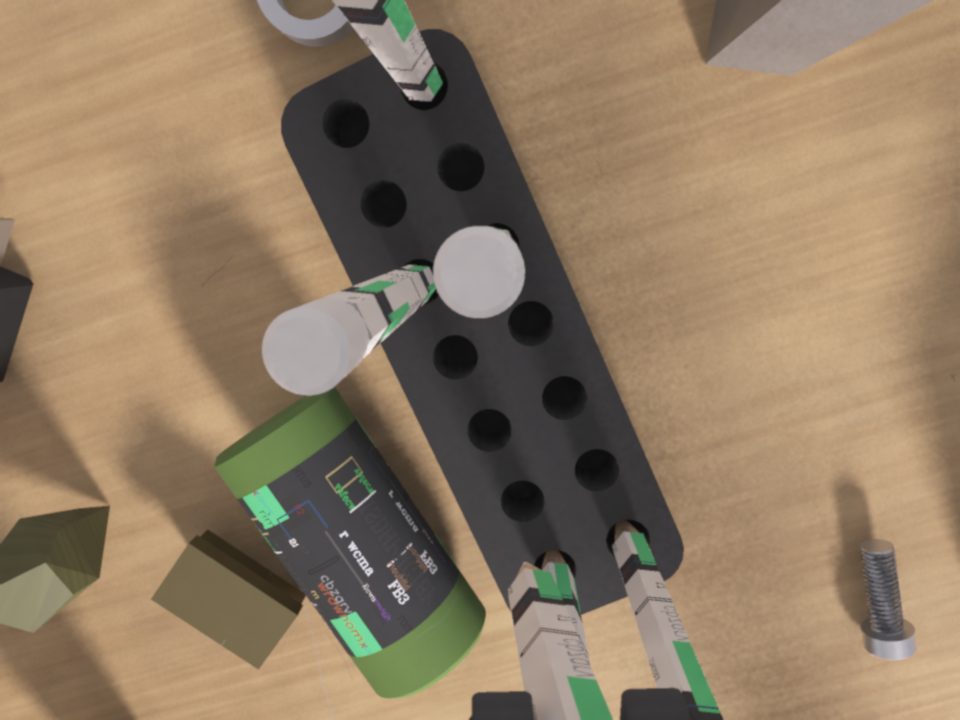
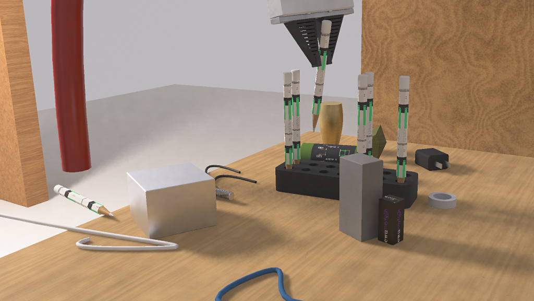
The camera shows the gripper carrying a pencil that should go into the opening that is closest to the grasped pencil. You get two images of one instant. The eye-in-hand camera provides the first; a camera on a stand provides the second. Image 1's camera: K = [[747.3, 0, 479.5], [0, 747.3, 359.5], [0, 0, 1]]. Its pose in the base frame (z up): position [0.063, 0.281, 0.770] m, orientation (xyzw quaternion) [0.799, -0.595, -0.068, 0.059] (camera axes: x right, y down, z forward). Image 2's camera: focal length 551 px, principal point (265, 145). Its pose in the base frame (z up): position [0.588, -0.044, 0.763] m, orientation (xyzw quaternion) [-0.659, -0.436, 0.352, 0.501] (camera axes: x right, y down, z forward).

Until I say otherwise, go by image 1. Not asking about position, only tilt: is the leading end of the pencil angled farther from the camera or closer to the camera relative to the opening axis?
Farther
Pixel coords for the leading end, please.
(525, 564)
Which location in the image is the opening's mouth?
(522, 501)
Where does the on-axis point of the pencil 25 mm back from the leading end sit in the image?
(534, 592)
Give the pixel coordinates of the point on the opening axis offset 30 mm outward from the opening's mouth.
(524, 544)
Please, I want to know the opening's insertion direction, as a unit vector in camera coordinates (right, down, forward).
[0.04, -0.18, 0.98]
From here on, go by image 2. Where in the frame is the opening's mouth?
(313, 164)
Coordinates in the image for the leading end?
(313, 132)
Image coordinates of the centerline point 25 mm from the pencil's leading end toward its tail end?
(315, 113)
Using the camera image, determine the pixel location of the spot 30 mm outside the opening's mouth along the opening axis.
(313, 141)
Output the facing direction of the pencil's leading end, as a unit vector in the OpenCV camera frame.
[-0.07, 0.90, 0.44]
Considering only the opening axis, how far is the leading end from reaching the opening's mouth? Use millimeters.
42.0 mm
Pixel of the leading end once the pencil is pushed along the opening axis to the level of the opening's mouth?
(313, 164)
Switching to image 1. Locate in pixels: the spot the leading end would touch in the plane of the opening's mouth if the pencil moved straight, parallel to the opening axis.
(522, 499)
